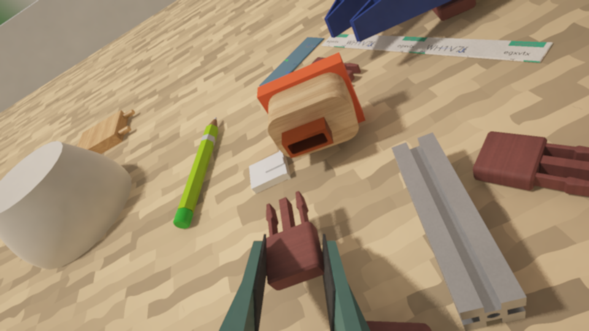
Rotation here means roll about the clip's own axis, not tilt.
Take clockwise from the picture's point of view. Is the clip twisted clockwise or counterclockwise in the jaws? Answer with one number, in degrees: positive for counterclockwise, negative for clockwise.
26
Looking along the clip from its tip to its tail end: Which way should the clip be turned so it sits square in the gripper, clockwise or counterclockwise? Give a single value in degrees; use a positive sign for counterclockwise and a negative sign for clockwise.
26
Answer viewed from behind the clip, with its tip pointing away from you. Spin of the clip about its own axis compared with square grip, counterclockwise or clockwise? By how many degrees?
counterclockwise, 26°
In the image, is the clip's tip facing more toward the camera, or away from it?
away
